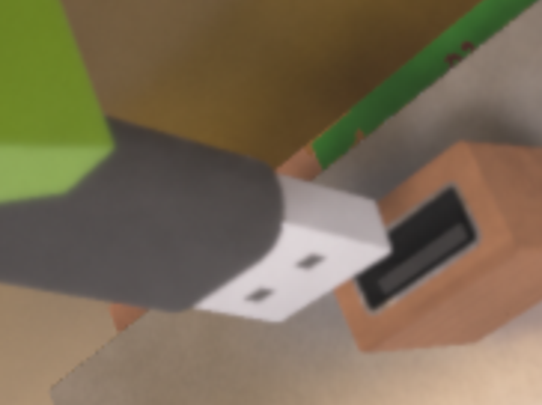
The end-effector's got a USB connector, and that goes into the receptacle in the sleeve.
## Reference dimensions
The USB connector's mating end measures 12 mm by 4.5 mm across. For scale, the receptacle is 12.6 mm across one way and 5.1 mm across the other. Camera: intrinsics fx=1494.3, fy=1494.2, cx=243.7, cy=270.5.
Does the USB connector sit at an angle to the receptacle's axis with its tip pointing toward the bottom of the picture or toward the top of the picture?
Down
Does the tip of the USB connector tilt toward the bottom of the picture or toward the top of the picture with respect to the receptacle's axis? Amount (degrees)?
Down, 9 degrees
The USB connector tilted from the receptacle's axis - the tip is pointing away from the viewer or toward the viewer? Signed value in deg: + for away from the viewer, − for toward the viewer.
0
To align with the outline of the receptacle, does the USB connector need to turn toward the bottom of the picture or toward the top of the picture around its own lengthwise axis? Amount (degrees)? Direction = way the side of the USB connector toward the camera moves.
Up, 1 degree
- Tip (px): (326,263)
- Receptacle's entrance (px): (411,250)
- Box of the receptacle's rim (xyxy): [347, 183, 479, 313]
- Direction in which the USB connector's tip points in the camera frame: [0.68, 0.14, 0.72]
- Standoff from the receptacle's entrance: 11 mm
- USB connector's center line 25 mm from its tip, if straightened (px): (72,267)
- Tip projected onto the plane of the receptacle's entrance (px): (412,261)
